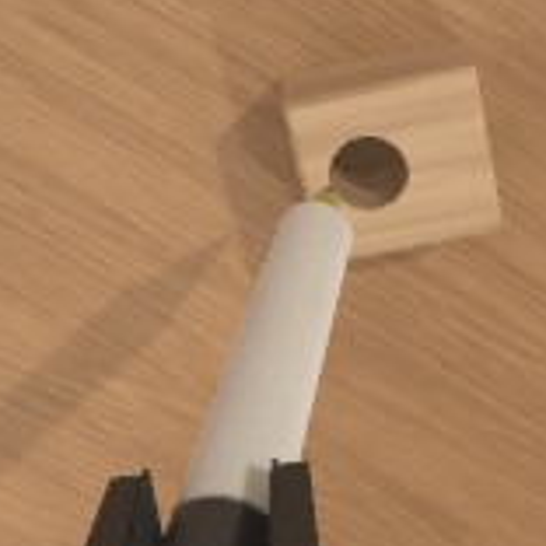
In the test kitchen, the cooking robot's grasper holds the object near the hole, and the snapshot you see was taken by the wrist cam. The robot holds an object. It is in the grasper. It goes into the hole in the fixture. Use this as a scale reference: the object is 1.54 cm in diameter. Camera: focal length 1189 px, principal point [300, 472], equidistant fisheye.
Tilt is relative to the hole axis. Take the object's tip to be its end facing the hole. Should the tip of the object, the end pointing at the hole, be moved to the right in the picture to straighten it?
No
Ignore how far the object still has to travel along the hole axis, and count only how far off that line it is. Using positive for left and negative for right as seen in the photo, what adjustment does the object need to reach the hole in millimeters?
-9 mm
